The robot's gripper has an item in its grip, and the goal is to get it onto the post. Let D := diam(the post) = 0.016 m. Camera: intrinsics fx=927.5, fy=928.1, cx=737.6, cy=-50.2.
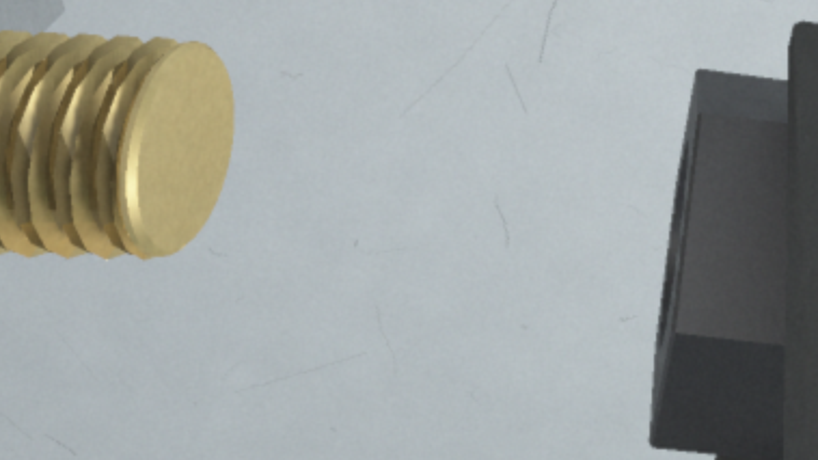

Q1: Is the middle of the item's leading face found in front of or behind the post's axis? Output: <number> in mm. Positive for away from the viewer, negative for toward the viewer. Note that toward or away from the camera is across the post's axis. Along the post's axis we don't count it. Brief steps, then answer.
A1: Leading end at [673, 241], post at [190, 146]
Gap along the axis ≈ 35.9 mm
Pushed straight on, it lands at [207, 229]
Its miss has a component of 31.6 px away from the viewer
Scale that way ≈ 5.91 px/mm
Offset = 31.6 / 5.91 = 5.3 mm
Answer: 5.3
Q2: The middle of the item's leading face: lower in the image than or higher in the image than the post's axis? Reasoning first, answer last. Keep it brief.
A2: Leading end at [673, 241], post at [190, 146]
Gap along the axis ≈ 35.9 mm
Pushed straight on, it lands at [207, 229]
Its miss has a component of 83.1 px toward the bottom of the picture
Scale that way ≈ 13.94 px/mm
Offset = 83.1 / 13.94 = 6.0 mm
Answer: Lower
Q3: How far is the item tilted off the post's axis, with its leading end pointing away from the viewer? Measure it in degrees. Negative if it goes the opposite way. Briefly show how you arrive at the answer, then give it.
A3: Leading end at [673, 241]
10 mm back along its center line: [795, 256]
If it were straight, that would be at [795, 244]
The difference has a component of 0.2 px toward the viewer
At about 2.19 px/mm, that's 0.2 / 2.19 = 0.1 mm
Its rear end leans asin(0.1 / 10) = 1° that way, so its leading end points away from the viewer
Answer: 1
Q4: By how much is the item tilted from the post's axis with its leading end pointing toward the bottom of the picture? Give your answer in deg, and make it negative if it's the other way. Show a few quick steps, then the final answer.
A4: Leading end at [673, 241]
10 mm back along its center line: [795, 256]
If it were straight, that would be at [795, 244]
The difference has a component of 11.6 px toward the bottom of the picture
At about 12.81 px/mm, that's 11.6 / 12.81 = 0.9 mm
Its rear end leans asin(0.9 / 10) = 5° that way, so its leading end points toward the top of the picture
Answer: -5
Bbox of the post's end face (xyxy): [136, 47, 234, 250]
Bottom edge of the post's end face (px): [172, 250]
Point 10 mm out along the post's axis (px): [332, 151]
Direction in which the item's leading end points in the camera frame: [-0.99, -0.14, -0.07]
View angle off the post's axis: 66°
